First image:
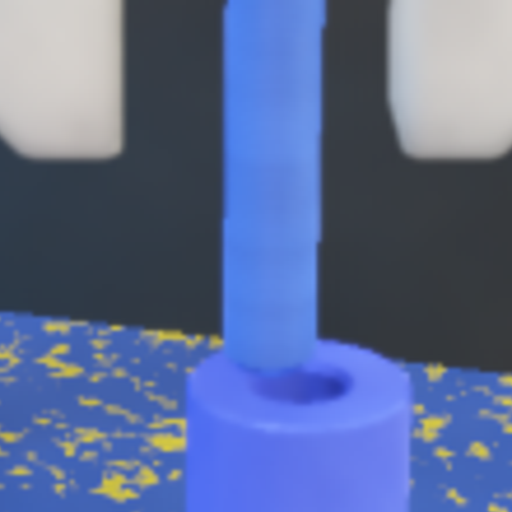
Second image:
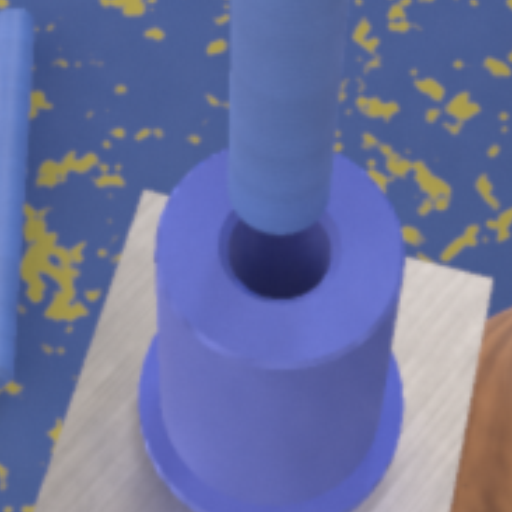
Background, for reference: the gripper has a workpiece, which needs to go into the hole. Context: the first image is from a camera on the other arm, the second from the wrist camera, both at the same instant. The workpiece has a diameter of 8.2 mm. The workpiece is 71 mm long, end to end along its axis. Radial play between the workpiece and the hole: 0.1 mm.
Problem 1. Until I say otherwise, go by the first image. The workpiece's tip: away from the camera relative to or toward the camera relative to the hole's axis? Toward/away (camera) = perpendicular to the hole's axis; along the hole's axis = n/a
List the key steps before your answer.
The first image: leading end at (269, 363), hole at (299, 381)
The second image: leading end at (278, 195), hole at (279, 246)
Let g be the gap along the axis, d the offset away from the first image's camera, and s the offset to the right in the first image
s ≈ -2.7 mm
In the first image it looks 1.5 mm out along the axis: 0.92 g + 0.4 d = 1.5
In the second image it looks -0.3 mm across the axis (right is positive): 0.91 d - 0.41 s = -0.3
Solving: g = 2.3 mm, d = -1.5 mm
Answer: toward
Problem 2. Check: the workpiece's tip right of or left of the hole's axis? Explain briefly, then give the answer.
Leading end at (269, 363), hole at (299, 381)
Gap along the axis ≈ 2.4 mm
Pushed straight in, it lands at (268, 387)
Its miss has a component of 30.7 px left
Scale that way ≈ 11.25 px/mm
Offset = 30.7 / 11.25 = 2.7 mm
Answer: left
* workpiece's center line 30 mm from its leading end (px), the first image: (274, 39)
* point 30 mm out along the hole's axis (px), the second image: (293, 27)
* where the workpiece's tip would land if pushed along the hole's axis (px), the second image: (277, 210)
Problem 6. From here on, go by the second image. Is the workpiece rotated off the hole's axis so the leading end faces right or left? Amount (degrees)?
0 deg
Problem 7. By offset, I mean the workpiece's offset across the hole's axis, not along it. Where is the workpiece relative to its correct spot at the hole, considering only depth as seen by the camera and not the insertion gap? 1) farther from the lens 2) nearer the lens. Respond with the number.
1
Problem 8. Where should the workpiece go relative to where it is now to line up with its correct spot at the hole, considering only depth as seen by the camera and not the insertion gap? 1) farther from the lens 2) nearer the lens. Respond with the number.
2
